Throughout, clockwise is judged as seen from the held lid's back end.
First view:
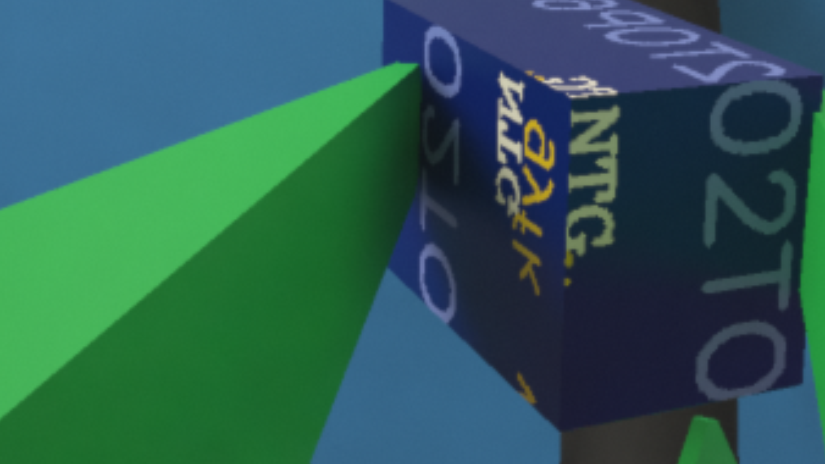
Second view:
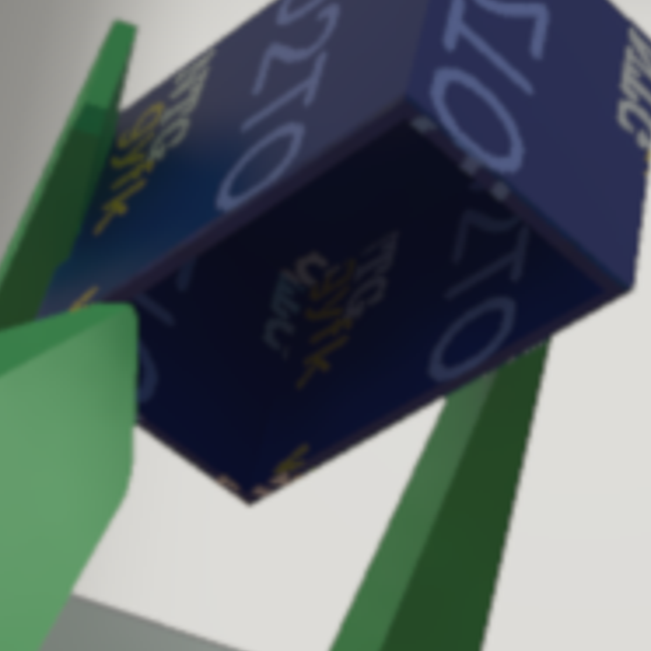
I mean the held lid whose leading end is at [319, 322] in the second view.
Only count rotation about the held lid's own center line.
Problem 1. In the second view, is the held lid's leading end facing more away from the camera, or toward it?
Toward
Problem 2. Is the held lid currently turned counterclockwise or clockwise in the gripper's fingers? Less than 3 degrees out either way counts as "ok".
Counterclockwise
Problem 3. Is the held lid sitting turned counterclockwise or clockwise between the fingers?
Counterclockwise
